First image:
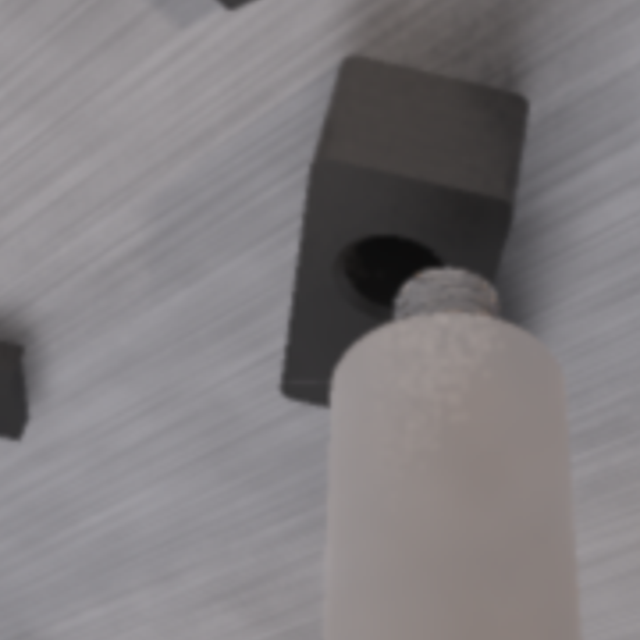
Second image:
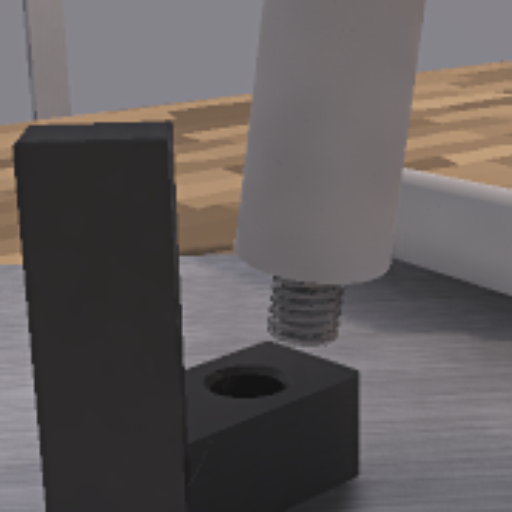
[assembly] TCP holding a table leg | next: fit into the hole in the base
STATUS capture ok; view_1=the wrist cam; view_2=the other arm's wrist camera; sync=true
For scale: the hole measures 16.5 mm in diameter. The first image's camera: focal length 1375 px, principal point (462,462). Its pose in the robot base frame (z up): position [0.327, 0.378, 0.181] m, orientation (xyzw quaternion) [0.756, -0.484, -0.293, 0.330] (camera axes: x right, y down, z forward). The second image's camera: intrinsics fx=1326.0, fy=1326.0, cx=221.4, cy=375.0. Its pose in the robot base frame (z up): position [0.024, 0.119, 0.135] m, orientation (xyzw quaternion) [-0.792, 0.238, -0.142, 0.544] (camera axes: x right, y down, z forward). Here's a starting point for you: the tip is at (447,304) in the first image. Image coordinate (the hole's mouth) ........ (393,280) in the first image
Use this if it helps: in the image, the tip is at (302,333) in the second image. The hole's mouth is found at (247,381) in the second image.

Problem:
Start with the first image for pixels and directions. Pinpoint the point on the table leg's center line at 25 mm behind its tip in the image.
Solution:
(449,432)
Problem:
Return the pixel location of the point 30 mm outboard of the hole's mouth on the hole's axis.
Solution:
(361,423)
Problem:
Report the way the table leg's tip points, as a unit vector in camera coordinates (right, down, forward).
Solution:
[-0.02, -0.78, 0.63]
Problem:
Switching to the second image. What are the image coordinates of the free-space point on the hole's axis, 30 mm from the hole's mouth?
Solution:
(243,251)
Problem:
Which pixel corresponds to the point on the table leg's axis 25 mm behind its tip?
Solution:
(316,224)
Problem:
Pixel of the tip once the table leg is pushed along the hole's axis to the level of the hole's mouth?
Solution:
(303,380)
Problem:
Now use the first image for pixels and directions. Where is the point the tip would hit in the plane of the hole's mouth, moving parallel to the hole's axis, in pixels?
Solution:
(456,253)
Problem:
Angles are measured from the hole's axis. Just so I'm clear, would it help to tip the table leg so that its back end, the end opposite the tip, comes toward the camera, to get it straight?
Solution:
No
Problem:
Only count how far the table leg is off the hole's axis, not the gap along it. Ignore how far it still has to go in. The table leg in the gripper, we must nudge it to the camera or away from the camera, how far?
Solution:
Away from the camera, 8.5 mm.
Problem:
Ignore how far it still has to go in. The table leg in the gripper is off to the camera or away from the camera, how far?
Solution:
To the camera, 8.5 mm.
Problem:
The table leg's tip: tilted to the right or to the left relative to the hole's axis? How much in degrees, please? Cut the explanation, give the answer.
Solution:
left, 8°
